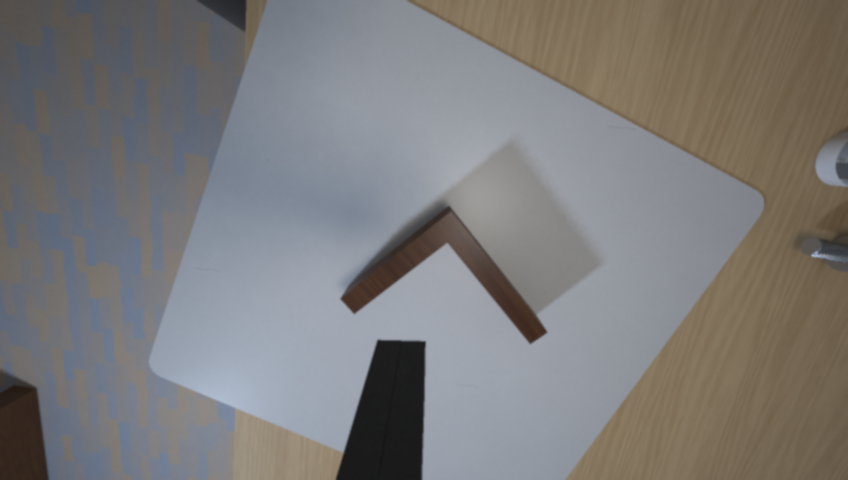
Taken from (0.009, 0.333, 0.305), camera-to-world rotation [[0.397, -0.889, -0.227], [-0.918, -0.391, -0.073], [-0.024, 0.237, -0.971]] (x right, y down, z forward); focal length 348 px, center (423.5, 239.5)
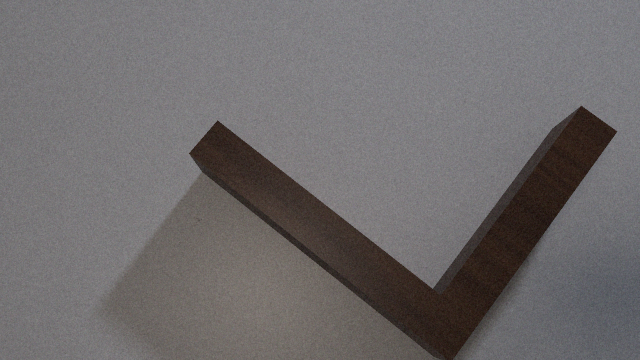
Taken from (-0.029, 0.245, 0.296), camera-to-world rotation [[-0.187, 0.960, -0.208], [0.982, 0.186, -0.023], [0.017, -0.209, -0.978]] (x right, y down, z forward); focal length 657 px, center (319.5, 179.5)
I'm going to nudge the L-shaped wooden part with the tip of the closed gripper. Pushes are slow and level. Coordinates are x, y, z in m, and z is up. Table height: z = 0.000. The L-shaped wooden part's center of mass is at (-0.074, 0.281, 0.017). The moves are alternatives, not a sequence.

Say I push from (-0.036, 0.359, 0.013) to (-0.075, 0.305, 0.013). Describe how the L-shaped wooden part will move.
It slides, and turns counterclockwise by about 10° (seen from above).

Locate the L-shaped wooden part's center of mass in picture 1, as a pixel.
(448, 270)

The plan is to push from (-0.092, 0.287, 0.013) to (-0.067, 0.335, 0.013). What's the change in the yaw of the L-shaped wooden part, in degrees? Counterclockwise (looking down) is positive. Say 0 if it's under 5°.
-13

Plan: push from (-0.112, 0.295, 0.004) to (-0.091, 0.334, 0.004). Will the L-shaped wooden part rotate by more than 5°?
Yes

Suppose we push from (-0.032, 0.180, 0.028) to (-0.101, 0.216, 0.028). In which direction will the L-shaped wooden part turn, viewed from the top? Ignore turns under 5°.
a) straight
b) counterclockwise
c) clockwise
c

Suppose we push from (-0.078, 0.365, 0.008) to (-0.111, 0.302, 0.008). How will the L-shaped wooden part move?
It slides, and turns counterclockwise by about 30° (seen from above).

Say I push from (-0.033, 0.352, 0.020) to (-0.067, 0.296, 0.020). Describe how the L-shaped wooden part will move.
It slides along with almost no turn.

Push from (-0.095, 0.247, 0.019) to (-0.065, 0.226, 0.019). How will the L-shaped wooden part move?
It slides, and turns counterclockwise by about 20° (seen from above).
